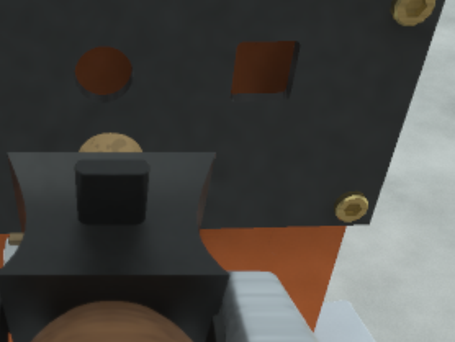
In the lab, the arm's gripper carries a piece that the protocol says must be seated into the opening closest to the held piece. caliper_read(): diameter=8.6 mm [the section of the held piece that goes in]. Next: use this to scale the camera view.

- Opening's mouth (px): [103, 75]
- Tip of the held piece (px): [110, 155]
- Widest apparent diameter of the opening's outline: 59 px
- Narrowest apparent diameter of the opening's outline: 56 px
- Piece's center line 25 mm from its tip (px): [111, 321]
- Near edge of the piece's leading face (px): [108, 133]
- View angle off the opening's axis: 25°
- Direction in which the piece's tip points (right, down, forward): [0.00, -0.86, 0.51]
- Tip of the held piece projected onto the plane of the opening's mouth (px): [104, 67]
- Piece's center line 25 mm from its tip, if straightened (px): [119, 281]
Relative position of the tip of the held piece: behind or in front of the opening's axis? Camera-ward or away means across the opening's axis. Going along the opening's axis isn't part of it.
In front
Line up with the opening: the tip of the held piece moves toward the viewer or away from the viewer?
Away
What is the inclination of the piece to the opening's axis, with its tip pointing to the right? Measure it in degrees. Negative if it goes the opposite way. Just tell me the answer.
3
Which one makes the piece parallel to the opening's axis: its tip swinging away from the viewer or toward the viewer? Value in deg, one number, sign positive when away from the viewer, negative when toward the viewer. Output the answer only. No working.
16
